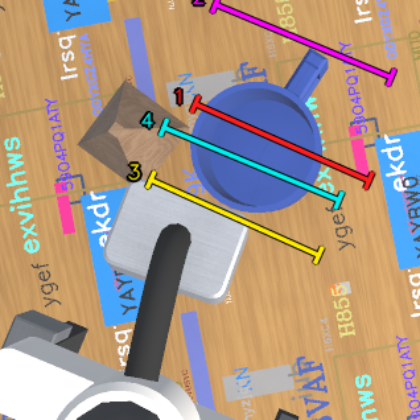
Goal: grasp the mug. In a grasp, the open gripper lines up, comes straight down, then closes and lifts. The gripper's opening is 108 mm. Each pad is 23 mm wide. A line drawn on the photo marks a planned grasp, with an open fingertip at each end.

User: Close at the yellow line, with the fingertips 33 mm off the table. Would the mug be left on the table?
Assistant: Yes
